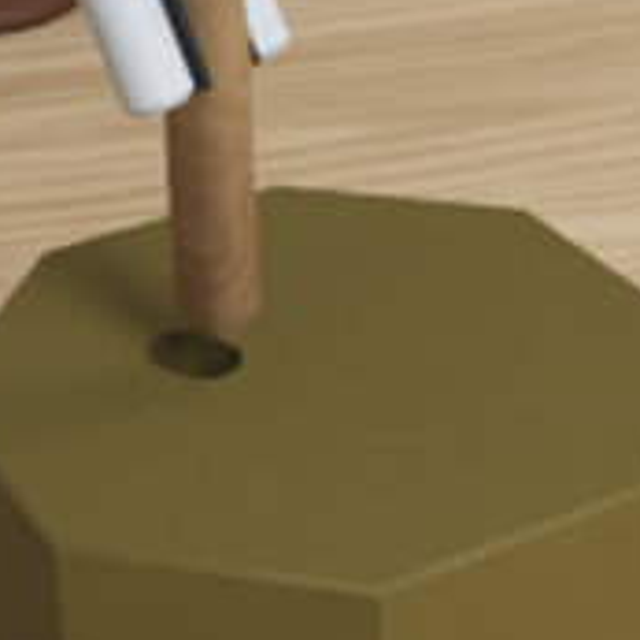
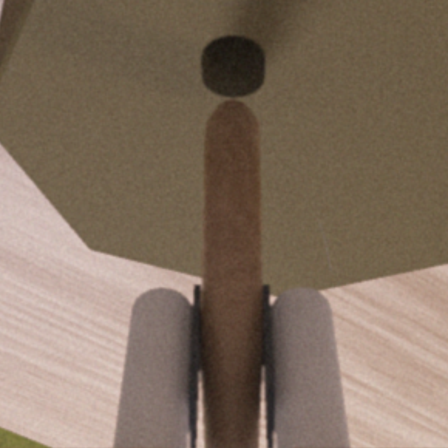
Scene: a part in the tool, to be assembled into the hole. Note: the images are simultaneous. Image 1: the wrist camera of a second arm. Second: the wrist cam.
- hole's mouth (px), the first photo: x=193, y=354
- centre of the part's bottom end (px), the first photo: x=216, y=327
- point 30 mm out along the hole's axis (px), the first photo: x=180, y=150
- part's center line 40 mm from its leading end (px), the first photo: x=204, y=39
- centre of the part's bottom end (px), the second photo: x=231, y=115
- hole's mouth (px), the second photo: x=233, y=67
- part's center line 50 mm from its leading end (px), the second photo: x=231, y=414
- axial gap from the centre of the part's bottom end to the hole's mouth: 6 mm
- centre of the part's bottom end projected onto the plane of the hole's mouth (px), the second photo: x=232, y=87
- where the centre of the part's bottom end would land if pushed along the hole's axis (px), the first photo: x=219, y=365
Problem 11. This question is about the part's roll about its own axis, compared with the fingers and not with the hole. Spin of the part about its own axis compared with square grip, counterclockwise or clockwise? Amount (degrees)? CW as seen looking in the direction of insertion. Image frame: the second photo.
clockwise, 4.3°
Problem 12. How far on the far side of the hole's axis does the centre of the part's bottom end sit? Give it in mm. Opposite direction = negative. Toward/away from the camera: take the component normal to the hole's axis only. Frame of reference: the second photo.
5
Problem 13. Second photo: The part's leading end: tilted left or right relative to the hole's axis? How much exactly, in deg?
left, 1.2°
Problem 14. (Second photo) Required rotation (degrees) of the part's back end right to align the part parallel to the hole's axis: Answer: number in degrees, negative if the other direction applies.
-1.2
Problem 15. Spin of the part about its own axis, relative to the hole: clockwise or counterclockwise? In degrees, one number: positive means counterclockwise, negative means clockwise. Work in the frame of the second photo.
-4.3
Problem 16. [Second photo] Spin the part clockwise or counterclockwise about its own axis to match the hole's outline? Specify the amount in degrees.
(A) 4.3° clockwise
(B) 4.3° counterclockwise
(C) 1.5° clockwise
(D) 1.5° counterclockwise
B
